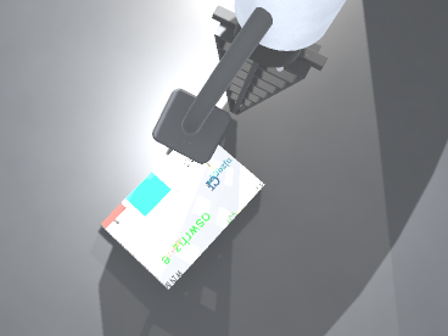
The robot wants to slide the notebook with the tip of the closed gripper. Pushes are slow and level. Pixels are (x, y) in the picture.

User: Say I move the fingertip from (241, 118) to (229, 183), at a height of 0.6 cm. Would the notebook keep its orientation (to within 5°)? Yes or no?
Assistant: No
